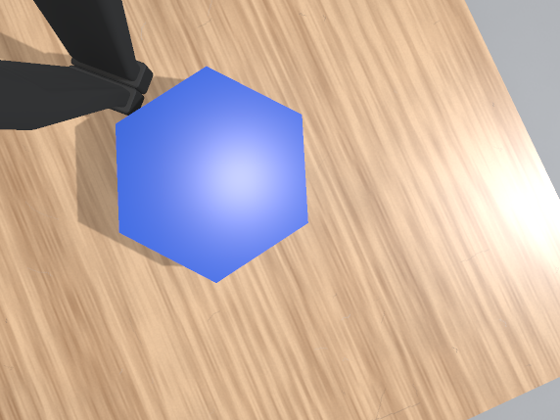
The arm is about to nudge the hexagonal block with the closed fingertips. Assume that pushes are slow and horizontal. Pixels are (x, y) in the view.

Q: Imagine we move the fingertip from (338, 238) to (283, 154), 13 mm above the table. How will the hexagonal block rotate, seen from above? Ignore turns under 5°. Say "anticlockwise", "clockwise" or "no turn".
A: anticlockwise
